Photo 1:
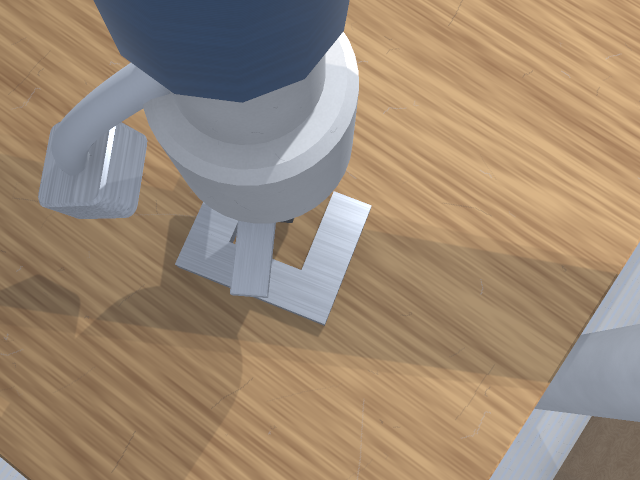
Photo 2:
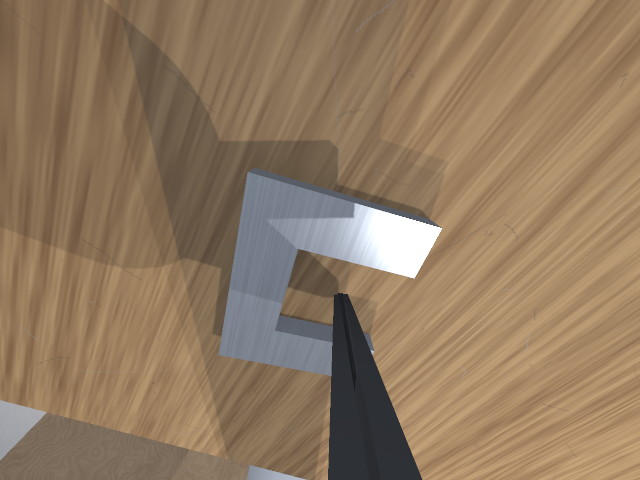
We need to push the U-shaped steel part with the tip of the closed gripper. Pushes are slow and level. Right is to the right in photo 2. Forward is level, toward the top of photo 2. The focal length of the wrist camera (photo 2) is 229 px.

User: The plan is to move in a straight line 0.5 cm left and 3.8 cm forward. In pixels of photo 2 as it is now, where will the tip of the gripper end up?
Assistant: (331, 226)

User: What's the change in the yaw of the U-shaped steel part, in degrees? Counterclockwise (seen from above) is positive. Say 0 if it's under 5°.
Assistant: 13
